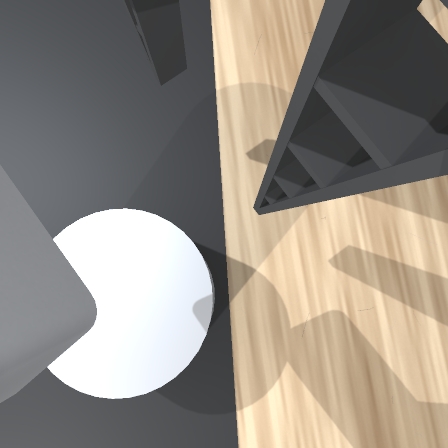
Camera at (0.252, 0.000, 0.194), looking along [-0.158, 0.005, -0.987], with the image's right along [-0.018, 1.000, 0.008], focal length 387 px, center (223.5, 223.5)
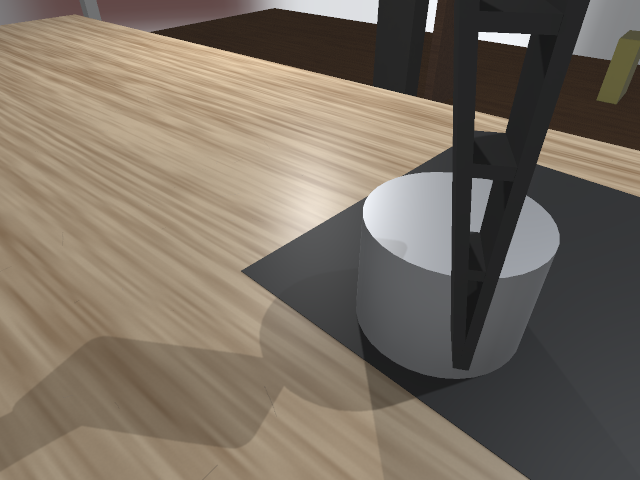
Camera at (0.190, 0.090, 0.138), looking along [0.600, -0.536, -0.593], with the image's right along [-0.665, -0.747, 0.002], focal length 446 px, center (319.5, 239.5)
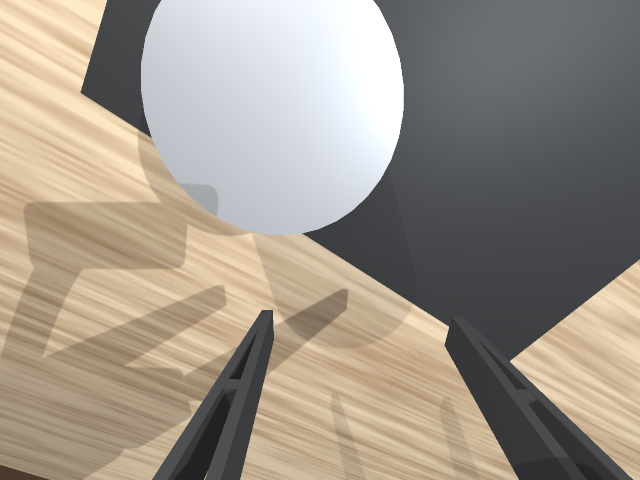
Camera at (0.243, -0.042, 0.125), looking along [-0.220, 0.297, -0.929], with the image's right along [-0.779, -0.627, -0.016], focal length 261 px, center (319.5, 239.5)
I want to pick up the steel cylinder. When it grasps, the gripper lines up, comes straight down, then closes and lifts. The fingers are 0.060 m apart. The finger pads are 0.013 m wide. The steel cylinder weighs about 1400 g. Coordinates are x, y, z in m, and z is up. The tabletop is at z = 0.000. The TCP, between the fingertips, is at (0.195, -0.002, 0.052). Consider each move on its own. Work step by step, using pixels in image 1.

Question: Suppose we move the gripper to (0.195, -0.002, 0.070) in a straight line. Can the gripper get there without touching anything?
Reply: Path of the gripper's tip: (219, 136) to (218, 116)
Height above the table: 0.052 m to 0.070 m
Nothing is in the way.
Answer: Yes.

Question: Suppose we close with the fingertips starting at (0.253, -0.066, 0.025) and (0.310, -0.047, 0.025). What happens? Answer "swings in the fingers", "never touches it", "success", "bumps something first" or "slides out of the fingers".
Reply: Open fingertips: (66, 286) and (102, 429)
Their height above the table: 0.025 m
Way in: a finger hits the steel cylinder at (56, 272).
Answer: bumps something first

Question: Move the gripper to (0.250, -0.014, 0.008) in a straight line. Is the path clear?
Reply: Path of the gripper's tip: (219, 136) to (190, 282)
Height above the table: 0.052 m to 0.008 m
After 0.063 m, a finger hits the steel cylinder at (126, 209).
Answer: No.
